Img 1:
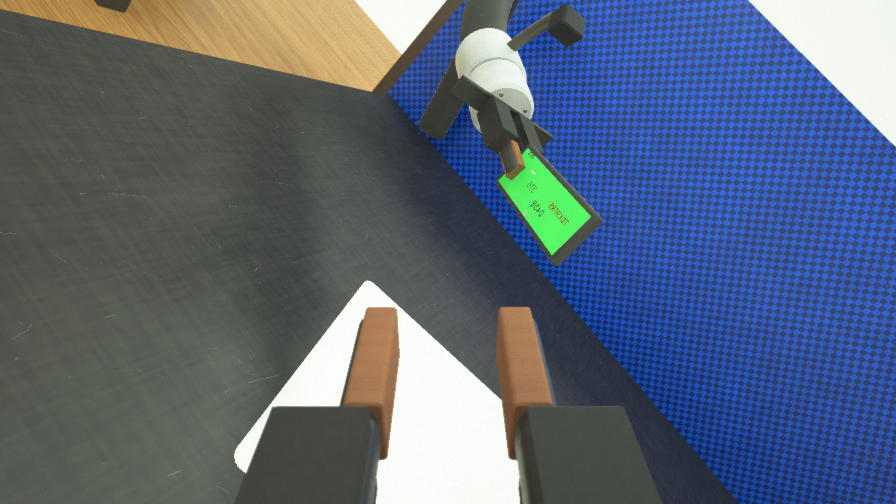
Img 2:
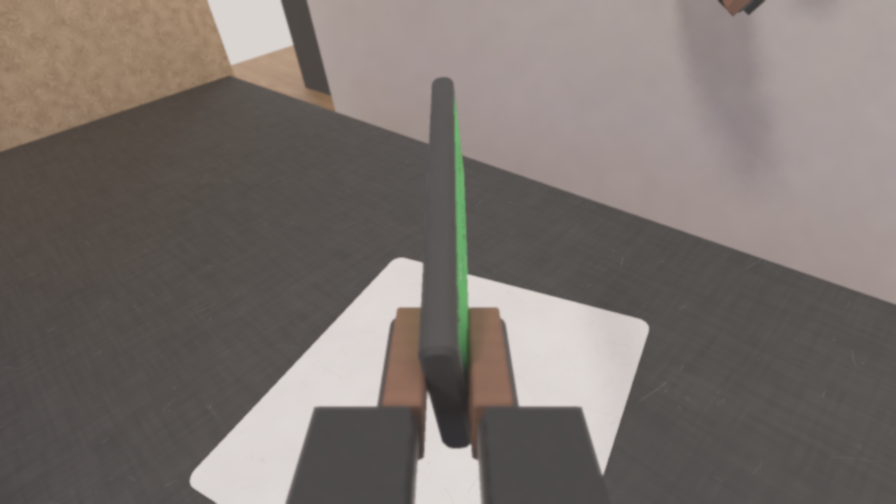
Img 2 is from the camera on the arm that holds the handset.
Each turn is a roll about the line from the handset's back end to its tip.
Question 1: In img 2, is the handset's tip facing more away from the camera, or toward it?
Away
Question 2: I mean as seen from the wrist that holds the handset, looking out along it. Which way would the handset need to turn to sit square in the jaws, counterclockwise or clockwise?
Clockwise
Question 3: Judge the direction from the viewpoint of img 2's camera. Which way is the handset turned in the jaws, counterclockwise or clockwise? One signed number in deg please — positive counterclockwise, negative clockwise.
7
